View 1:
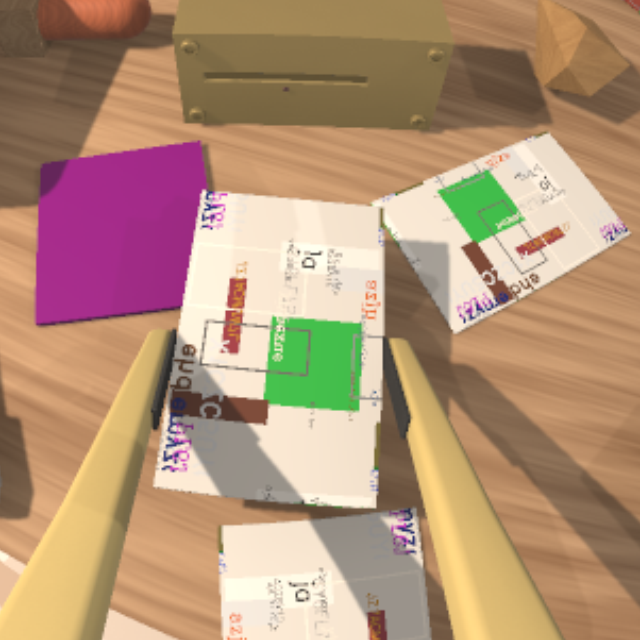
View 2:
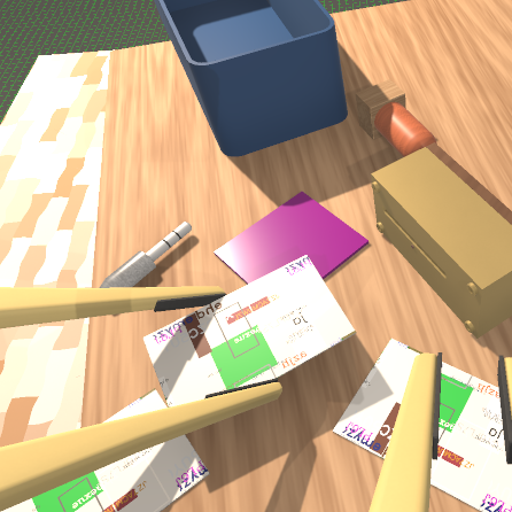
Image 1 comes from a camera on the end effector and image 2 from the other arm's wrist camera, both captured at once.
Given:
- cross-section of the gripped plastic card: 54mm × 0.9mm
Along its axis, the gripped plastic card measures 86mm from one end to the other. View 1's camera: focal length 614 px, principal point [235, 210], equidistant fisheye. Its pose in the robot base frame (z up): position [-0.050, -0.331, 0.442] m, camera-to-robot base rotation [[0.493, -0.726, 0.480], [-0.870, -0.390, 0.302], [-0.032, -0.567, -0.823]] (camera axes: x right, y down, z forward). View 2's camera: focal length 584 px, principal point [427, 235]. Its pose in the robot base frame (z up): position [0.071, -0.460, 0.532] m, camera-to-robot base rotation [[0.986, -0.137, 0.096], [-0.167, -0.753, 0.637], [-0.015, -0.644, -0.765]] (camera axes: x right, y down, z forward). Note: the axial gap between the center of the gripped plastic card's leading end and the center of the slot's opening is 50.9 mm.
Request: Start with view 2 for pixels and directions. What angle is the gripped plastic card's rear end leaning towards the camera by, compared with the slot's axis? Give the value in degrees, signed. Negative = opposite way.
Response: -4
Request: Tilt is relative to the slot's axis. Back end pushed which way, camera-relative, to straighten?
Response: Toward the camera.
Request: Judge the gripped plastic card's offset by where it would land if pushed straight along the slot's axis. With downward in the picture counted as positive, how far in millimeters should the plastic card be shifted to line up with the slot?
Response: -2.2 mm
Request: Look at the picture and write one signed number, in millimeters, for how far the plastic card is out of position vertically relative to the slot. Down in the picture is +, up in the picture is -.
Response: +2.2 mm
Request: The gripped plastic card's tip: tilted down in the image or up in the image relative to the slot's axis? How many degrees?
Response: 1 degree down
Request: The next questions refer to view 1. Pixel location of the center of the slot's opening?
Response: [286, 78]
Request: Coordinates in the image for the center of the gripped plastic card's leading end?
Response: [293, 199]
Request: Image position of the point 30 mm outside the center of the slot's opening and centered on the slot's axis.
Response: [286, 143]
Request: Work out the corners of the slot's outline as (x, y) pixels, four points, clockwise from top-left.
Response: [205, 73], [367, 77], [366, 84], [205, 80]
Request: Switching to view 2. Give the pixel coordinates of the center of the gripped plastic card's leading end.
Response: [330, 291]
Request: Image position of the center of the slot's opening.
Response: [412, 240]
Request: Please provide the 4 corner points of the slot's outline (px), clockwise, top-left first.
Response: [383, 207], [444, 273], [444, 277], [383, 211]
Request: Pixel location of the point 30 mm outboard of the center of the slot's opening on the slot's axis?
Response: [364, 267]
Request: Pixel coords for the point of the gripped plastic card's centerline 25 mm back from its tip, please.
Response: [284, 316]
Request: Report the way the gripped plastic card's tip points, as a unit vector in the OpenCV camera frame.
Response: [0.84, -0.45, 0.30]
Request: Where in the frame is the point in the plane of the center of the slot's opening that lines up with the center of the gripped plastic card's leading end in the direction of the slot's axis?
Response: [415, 244]
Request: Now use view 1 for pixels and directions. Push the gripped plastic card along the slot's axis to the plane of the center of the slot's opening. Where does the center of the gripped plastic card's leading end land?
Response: [292, 79]
